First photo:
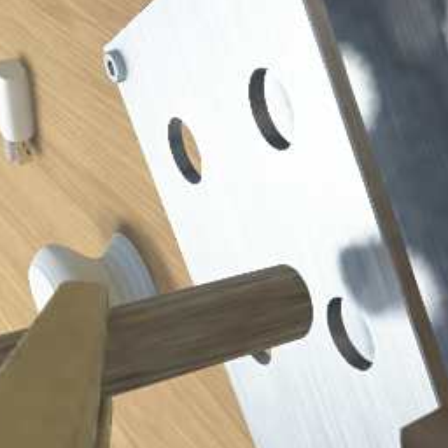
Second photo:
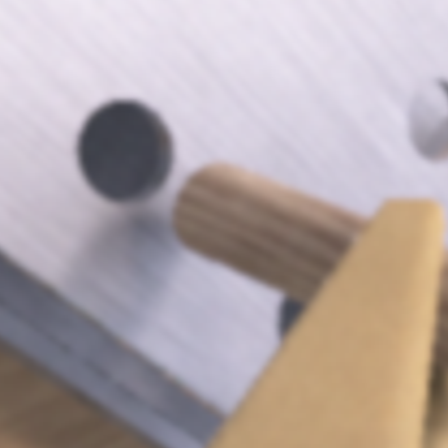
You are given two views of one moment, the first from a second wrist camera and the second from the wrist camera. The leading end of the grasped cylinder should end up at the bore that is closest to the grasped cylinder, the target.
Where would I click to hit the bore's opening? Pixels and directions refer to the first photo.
[349, 334]

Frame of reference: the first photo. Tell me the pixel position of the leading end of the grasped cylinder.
[289, 301]

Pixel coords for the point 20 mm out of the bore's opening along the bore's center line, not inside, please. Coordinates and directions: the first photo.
[250, 380]

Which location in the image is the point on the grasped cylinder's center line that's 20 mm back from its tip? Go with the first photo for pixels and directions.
[184, 331]

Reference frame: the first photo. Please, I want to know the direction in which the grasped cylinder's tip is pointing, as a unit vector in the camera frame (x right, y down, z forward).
[0.81, -0.27, 0.52]

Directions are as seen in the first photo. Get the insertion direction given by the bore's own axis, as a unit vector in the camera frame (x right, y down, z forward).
[0.83, -0.40, 0.39]

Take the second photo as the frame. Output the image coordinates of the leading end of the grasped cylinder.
[215, 209]

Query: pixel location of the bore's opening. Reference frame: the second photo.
[127, 151]

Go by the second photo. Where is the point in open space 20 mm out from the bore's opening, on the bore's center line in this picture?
[223, 163]

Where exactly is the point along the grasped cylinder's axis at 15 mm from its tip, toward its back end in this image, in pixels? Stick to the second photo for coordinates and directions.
[292, 242]

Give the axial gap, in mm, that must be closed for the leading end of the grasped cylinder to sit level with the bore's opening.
9.0 mm

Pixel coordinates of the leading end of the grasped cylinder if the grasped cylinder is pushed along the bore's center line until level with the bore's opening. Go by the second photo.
[173, 202]

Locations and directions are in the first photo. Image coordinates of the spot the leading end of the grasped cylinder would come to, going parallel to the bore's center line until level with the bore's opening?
[334, 282]

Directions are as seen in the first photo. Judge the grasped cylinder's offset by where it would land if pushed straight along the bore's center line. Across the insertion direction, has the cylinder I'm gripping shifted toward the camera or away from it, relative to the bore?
It has shifted toward the camera.

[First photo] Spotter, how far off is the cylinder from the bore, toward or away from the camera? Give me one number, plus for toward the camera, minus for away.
+2.7 mm

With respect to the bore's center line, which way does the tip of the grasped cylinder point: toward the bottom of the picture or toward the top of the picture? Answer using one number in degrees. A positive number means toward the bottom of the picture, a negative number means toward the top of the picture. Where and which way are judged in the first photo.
7

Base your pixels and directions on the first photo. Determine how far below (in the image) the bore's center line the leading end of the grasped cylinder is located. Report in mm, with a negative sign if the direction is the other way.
-9.0

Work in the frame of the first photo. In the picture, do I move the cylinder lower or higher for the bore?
Move it lower in the picture.

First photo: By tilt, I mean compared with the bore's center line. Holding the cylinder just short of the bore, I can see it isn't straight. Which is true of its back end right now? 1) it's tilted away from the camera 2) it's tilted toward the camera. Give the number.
2

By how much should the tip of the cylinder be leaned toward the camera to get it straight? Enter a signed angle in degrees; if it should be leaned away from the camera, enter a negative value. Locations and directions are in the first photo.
8°

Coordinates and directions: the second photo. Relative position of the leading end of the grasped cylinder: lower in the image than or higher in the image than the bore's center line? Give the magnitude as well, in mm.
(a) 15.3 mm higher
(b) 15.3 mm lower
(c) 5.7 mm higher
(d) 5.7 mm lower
d

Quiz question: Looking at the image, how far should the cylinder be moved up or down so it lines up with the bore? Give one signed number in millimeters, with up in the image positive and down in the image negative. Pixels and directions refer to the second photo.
+5.7 mm

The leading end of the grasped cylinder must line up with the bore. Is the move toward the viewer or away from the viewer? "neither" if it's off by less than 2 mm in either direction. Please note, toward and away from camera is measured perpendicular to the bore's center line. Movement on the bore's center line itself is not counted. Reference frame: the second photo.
Toward

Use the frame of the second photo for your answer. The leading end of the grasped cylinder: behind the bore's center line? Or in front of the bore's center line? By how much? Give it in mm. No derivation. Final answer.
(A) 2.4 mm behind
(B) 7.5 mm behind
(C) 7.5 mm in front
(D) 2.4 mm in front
B
